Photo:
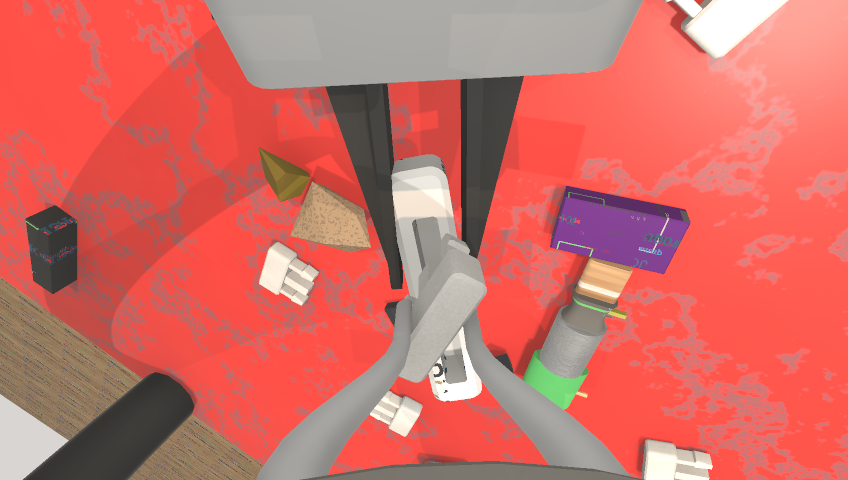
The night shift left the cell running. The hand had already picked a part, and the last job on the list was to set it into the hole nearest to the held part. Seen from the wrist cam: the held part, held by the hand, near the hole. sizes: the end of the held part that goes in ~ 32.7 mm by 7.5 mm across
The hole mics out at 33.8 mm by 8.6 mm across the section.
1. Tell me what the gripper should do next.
Roll the part 40° anticlockwise, as seen from its tail end. Then push it straight in.

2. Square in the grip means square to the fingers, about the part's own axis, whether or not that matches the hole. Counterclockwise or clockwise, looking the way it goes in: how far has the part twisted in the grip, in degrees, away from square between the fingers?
clockwise, 27 degrees
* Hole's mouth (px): (432, 262)
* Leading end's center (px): (433, 273)
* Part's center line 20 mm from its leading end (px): (434, 307)
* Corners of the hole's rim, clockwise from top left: (411, 220), (436, 215), (452, 300), (429, 304)
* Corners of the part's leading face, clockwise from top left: (446, 232), (466, 242), (421, 310), (402, 301)
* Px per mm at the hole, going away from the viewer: 2.5
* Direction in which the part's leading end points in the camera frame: [0.00, -0.42, 0.91]
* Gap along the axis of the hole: 7.5 mm
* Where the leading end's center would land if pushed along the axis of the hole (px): (432, 262)
